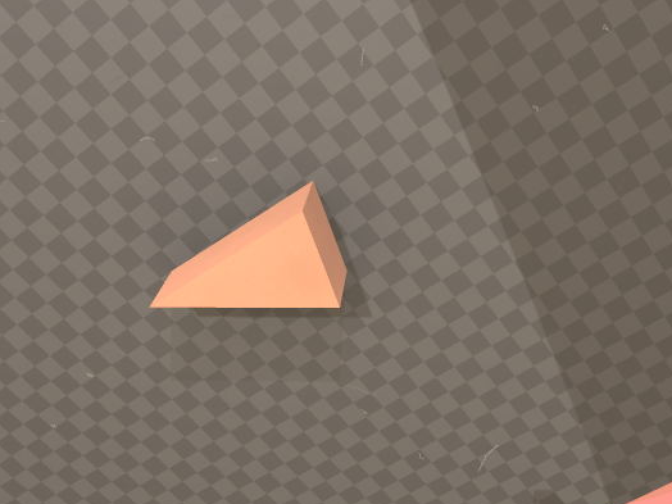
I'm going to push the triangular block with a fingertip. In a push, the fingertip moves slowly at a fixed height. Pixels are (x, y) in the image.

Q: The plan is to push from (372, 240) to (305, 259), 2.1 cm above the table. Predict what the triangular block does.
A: It slides along with almost no turn.

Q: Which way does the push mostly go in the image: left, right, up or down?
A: left
